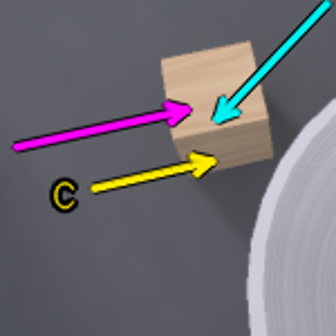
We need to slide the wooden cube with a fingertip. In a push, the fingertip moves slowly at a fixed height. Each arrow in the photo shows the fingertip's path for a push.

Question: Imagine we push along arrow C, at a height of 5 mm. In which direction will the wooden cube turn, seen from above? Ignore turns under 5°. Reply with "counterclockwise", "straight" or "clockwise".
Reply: counterclockwise
